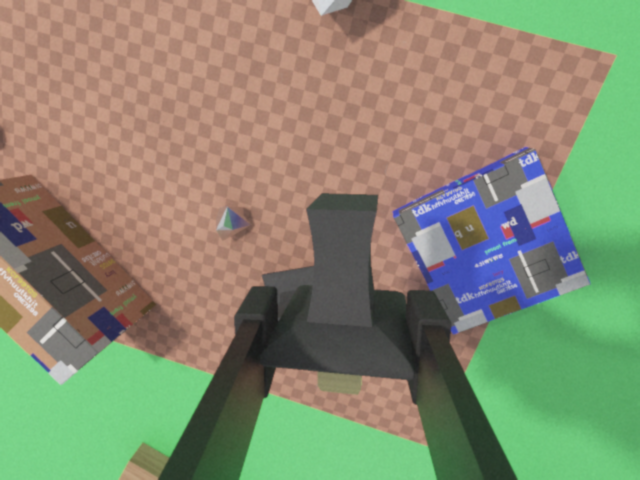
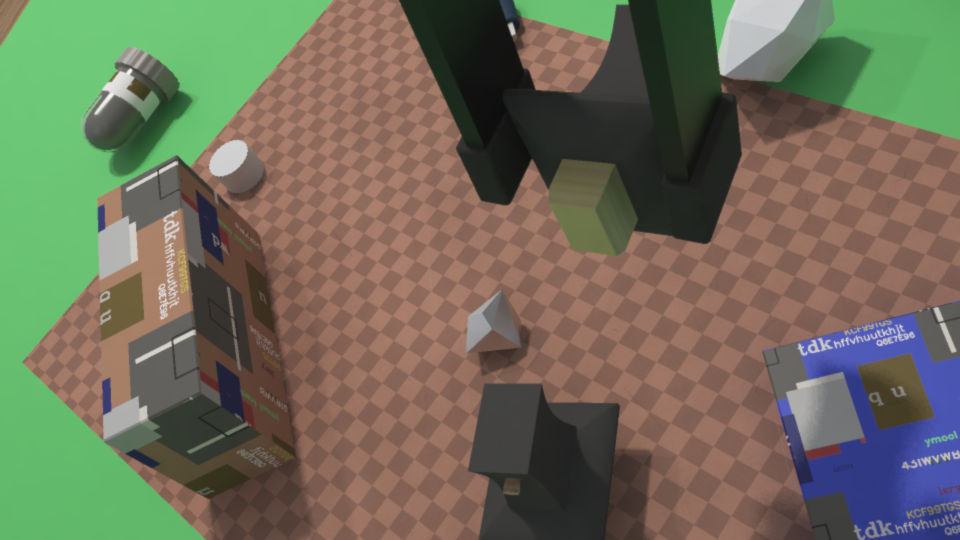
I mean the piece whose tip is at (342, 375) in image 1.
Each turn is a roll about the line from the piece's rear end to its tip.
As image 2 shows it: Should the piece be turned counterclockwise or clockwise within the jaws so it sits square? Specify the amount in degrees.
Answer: 6° clockwise
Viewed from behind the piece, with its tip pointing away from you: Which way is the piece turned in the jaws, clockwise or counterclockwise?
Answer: clockwise
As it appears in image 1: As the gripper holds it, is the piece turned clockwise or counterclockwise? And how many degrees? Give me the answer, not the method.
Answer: 6° clockwise
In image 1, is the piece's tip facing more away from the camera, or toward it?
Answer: away
